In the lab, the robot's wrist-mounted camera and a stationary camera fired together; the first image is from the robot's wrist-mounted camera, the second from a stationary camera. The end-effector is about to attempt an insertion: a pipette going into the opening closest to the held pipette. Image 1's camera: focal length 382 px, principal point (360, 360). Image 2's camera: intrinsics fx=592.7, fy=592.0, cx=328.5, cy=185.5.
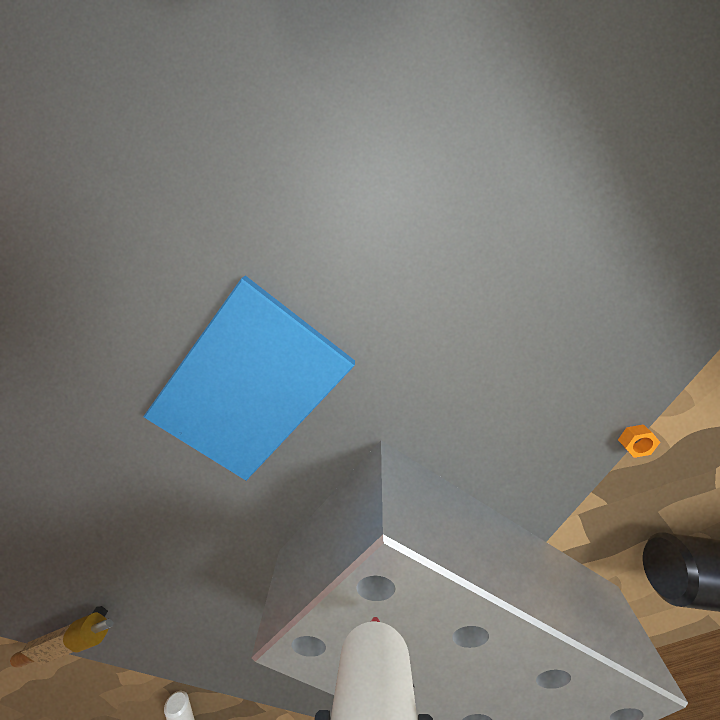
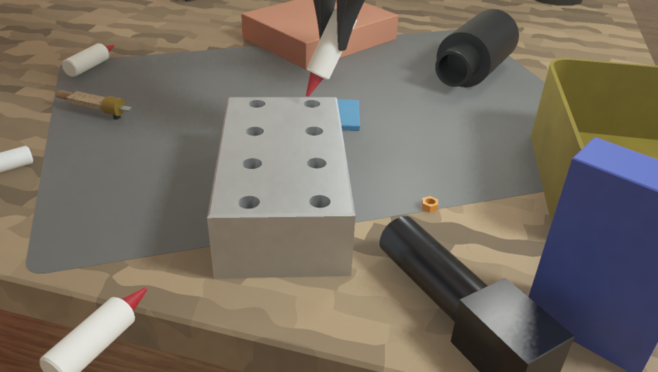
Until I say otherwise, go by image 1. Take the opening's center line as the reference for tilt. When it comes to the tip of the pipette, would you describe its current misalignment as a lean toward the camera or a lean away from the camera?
Away
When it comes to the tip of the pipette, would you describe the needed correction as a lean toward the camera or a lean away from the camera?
Toward
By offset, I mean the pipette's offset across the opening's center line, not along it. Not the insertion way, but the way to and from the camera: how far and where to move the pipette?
4.1 mm closer to the camera
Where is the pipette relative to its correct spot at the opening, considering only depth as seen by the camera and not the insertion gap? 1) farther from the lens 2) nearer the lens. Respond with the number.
1
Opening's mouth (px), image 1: (375, 588)
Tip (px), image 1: (375, 620)
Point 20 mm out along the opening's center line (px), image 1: (375, 668)
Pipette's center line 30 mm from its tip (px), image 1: (374, 700)
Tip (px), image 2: (306, 96)
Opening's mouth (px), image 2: (311, 103)
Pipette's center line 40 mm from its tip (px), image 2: (333, 40)
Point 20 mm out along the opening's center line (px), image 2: (312, 76)
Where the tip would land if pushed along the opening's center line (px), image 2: (306, 105)
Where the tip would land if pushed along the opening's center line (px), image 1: (375, 597)
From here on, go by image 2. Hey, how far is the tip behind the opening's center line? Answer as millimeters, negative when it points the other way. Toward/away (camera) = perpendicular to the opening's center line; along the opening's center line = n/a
-2.5
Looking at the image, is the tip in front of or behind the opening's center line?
In front
